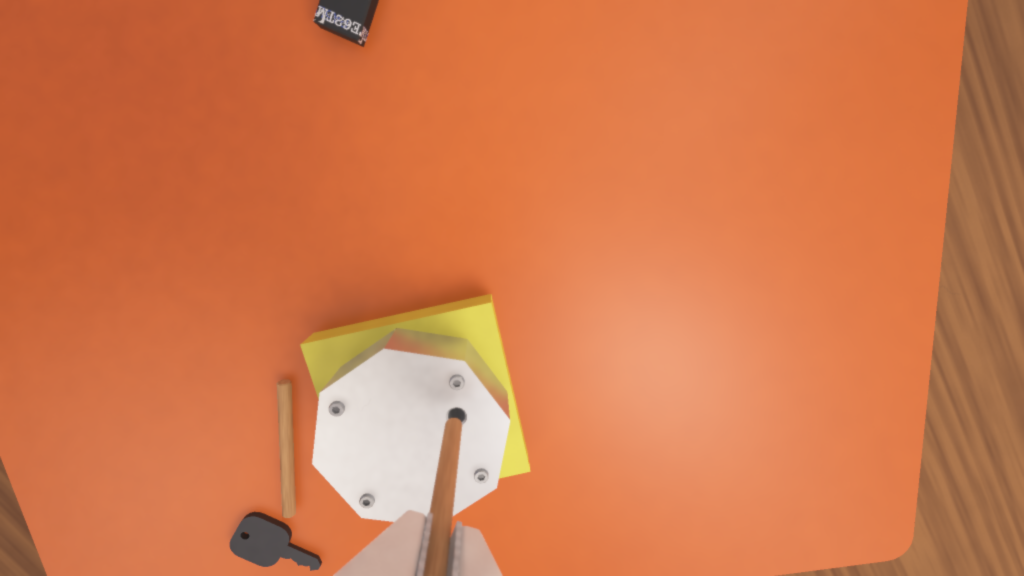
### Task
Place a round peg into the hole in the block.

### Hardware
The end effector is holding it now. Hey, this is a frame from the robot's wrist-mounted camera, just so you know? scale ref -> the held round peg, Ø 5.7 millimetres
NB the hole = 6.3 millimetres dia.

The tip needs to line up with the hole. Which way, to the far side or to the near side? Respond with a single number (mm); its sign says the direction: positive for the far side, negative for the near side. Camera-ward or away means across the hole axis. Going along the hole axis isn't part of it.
+3.1

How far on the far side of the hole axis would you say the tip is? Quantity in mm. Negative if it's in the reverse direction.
-3.1

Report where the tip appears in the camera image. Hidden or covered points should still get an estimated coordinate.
[453, 425]

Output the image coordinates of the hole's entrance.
[456, 416]

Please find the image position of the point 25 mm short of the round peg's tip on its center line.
[447, 470]

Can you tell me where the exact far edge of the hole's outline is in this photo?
[455, 424]

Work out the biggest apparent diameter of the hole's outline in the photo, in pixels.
18

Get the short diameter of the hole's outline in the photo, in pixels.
16

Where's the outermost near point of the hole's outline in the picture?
[457, 408]

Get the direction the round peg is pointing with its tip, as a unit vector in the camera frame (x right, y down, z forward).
[-0.05, -0.22, 0.97]

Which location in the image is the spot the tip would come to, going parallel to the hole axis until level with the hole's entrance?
[456, 408]

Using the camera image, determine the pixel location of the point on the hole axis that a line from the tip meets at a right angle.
[454, 433]
